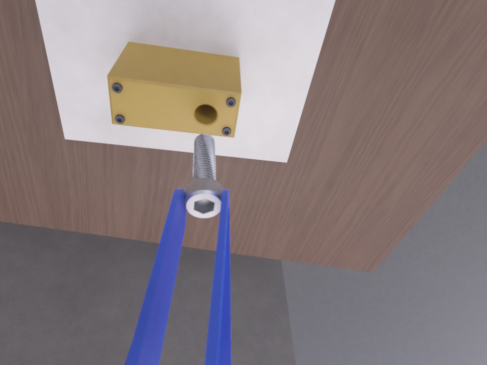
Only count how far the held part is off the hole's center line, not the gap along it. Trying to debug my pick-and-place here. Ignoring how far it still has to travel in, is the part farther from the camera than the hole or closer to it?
Farther

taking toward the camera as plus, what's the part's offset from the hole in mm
-6.7 mm

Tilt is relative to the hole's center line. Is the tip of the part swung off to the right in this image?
No.

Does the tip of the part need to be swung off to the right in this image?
Yes.
